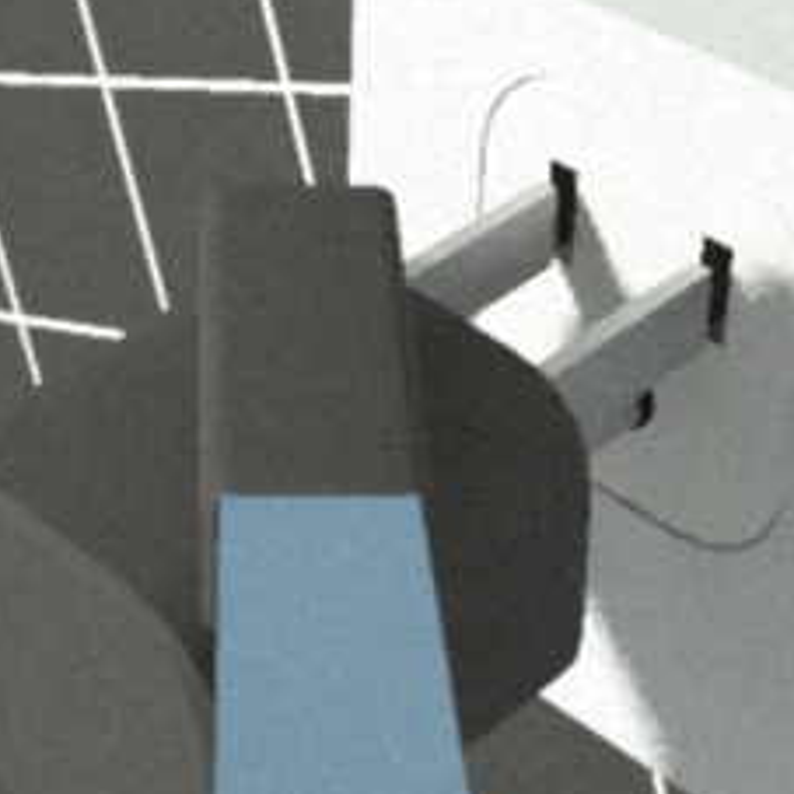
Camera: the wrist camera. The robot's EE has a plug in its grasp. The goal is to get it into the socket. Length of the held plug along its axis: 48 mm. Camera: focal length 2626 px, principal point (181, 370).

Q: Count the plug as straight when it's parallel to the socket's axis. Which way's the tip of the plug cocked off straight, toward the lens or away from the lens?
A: Toward
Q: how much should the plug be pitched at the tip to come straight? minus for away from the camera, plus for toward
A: -3°
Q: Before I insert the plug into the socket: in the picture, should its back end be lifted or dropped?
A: Lifted
